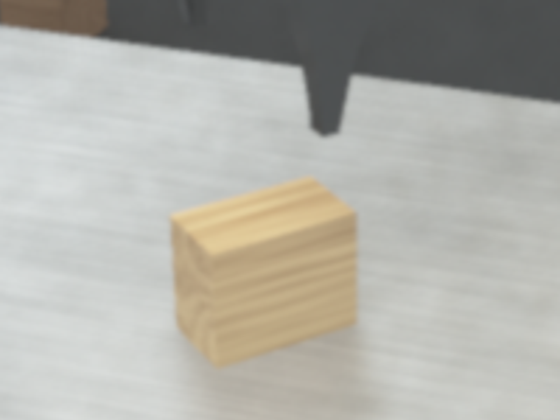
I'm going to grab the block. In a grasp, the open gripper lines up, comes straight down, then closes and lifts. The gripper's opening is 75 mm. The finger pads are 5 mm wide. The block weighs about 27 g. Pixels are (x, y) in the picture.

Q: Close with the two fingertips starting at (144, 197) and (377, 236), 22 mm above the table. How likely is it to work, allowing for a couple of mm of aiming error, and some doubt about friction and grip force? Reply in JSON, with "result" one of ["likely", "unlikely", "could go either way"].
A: {"result": "unlikely"}
